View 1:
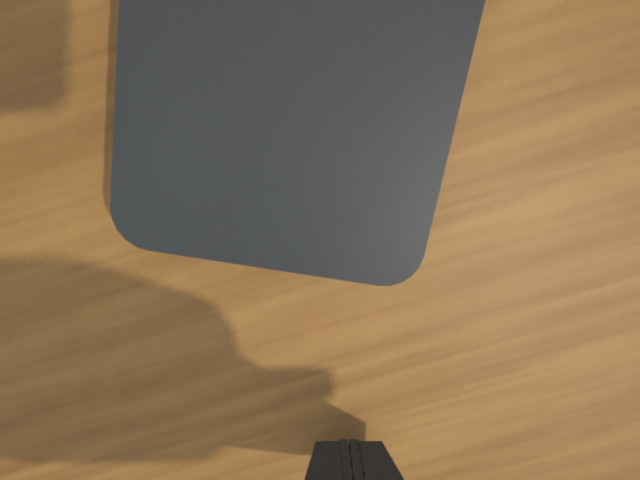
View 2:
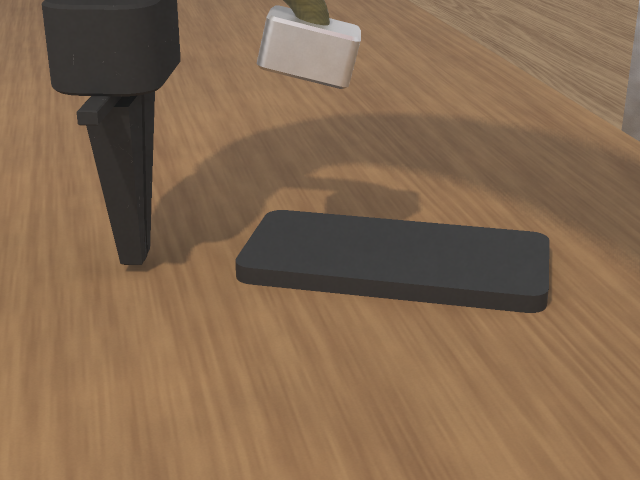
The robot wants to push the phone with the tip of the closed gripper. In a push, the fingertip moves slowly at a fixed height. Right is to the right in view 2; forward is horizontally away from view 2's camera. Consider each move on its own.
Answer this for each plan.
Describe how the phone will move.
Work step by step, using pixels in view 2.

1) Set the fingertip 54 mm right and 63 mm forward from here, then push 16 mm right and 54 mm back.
Center of mass: (395, 256)
Path: (258, 206) to (286, 250)
Looking along the push, its line passes 48 mm right of the center of mass.
Pushing on the right turns it counterclockwise.
Answer: It slides, and turns counterclockwise by about 20° (seen from above).

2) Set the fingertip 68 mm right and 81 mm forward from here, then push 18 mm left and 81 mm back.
Center of mass: (395, 256)
Path: (286, 192) to (243, 257)
Looking along the push, its line passes 70 mm right of the center of mass.
Pushing on the right turns it counterclockwise.
Answer: It slides, and turns counterclockwise by about 30° (seen from above).

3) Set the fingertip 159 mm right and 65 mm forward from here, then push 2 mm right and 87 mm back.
Center of mass: (395, 256)
Path: (455, 204) to (485, 280)
Looking along the push, its line passes 38 mm left of the center of mass.
Pushing on the left turns it clockwise.
Answer: It slides, and turns clockwise by about 40° (seen from above).

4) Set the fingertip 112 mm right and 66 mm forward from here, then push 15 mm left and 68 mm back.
Center of mass: (395, 256)
Path: (367, 204) to (341, 260)
Looking along the push, its line passes 24 mm right of the center of mass.
Pushing on the right turns it counterclockwise.
Answer: It slides, and turns counterclockwise by about 30° (seen from above).

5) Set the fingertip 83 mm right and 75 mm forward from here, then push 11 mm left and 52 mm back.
Center of mass: (395, 256)
Path: (312, 197) to (288, 238)
Looking along the push, its line passes 54 mm right of the center of mass.
Pushing on the right turns it counterclockwise.
Answer: It slides, and turns counterclockwise by about 20° (seen from above).

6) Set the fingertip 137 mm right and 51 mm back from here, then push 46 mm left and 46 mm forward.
Center of mass: (395, 256)
Path: (438, 312) to (327, 264)
Looking along the push, its line passes 28 mm left of the center of mass.
Pushing on the left turns it clockwise.
Answer: It slides, and turns clockwise by about 15° (seen from above).

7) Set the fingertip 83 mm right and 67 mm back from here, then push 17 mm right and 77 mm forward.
Center of mass: (395, 256)
Path: (310, 330) to (346, 249)
Looking along the push, its line passes 24 mm left of the center of mass.
Pushing on the left turns it clockwise.
Answer: It slides, and turns clockwise by about 30° (seen from above).

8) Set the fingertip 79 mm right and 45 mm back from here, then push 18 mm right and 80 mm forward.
Center of mass: (395, 256)
Path: (303, 304) to (340, 227)
Looking along the push, its line passes 32 mm left of the center of mass.
Pushing on the left turns it clockwise.
Answer: It slides, and turns clockwise by about 45° (seen from above).
